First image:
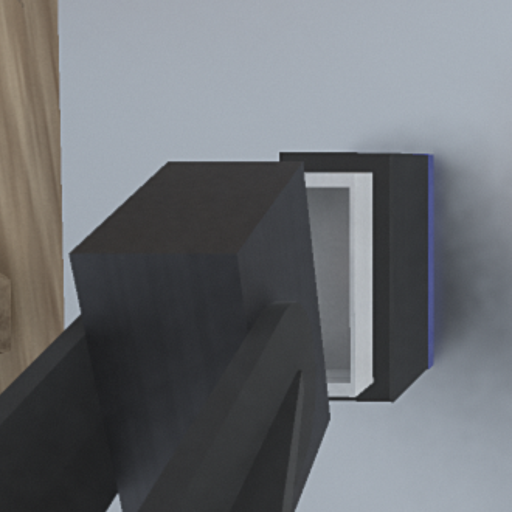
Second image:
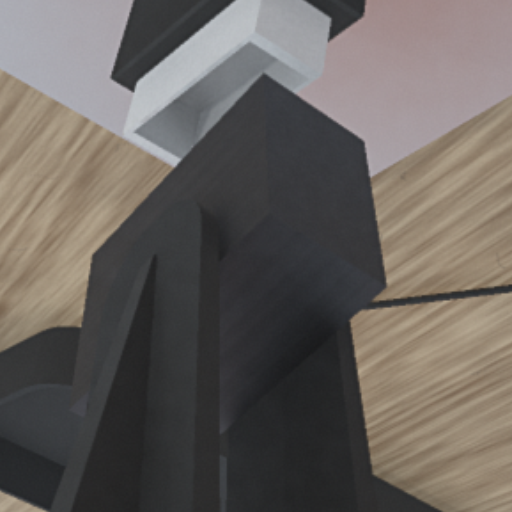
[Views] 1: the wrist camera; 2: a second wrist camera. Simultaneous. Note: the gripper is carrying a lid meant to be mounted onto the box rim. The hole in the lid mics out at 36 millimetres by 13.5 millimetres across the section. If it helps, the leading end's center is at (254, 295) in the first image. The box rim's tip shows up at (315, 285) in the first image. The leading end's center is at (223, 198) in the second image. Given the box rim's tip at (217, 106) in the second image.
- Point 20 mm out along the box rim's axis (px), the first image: (271, 301)
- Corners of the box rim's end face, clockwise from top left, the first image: (275, 172), (354, 173), (355, 396), (277, 395)
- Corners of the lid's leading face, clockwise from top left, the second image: (263, 71), (364, 139), (189, 309), (92, 253)
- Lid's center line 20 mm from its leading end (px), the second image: (222, 293)
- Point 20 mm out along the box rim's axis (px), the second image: (192, 216)
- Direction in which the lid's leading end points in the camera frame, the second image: [-0.01, -0.55, 0.83]
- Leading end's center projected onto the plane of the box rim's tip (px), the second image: (240, 120)
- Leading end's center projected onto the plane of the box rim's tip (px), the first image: (287, 284)
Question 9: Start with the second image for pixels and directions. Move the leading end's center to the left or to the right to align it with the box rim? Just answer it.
Left
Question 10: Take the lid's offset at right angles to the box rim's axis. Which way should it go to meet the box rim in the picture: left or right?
Left
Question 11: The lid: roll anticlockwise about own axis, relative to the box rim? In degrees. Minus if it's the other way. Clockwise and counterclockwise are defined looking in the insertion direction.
0
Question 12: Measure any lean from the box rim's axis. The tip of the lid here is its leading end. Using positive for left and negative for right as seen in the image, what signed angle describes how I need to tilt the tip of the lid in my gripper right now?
-7°
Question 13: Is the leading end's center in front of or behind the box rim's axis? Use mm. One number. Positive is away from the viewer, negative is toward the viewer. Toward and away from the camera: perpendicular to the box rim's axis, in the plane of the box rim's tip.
2.2
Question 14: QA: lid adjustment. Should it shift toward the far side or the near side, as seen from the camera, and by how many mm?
Near side, 2.2 mm
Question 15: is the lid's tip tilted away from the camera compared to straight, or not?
yes
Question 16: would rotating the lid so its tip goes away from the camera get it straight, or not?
no
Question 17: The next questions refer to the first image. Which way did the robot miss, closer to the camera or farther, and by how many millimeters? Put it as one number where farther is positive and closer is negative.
+4.1 mm
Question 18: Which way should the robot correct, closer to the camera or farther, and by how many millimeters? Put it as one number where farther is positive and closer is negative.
-4.1 mm
